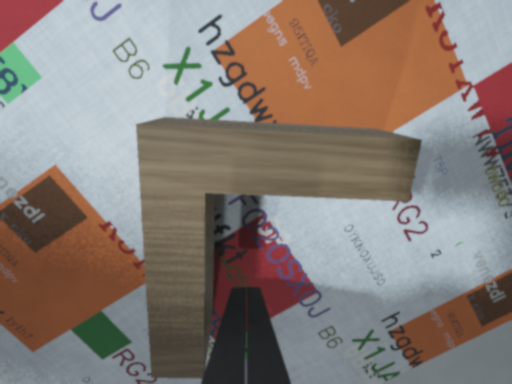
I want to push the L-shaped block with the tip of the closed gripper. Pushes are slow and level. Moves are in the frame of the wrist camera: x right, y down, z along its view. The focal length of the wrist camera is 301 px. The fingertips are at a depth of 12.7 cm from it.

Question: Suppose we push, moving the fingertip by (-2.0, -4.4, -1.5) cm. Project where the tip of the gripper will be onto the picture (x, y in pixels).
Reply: (191, 186)

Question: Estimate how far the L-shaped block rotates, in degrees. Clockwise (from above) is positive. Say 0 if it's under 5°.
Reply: 19
